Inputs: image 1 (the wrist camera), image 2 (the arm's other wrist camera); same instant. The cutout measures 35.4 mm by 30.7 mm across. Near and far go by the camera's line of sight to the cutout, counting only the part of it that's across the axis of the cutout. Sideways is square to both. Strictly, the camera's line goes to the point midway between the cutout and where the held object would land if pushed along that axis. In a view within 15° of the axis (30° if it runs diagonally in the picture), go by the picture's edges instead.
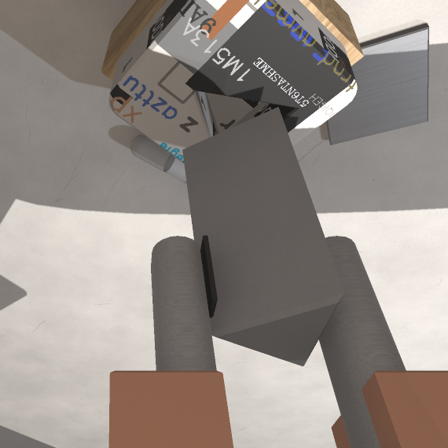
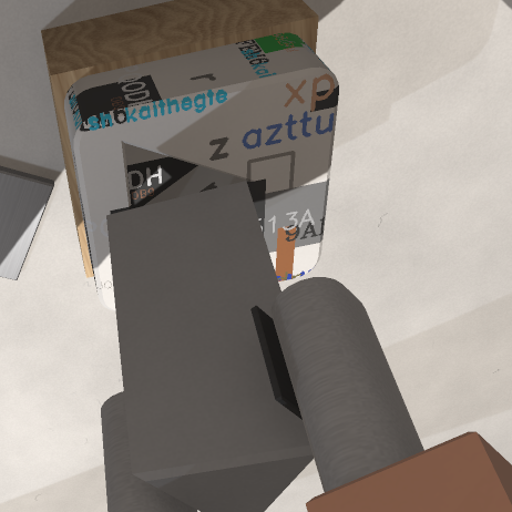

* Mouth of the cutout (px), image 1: [236, 125]
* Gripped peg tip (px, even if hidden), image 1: [238, 147]
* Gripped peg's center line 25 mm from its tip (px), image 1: [250, 196]
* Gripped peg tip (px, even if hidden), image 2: [180, 226]
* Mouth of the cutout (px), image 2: [170, 197]
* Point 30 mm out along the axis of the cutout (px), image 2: [196, 265]
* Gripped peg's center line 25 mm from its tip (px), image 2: [194, 295]
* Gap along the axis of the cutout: 13.1 mm
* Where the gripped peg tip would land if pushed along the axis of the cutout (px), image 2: [169, 198]
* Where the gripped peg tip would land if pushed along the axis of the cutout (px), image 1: [237, 125]
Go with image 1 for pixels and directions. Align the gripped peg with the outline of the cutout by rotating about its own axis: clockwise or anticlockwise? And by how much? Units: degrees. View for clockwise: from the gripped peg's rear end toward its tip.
36.8° clockwise
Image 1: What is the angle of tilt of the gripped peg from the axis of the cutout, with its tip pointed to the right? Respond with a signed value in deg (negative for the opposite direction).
-6.7
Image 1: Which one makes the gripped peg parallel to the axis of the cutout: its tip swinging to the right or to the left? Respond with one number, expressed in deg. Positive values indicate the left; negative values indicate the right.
-6.7
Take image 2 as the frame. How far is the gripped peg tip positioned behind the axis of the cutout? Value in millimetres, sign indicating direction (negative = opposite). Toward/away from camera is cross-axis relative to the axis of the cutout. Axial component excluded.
+0.1
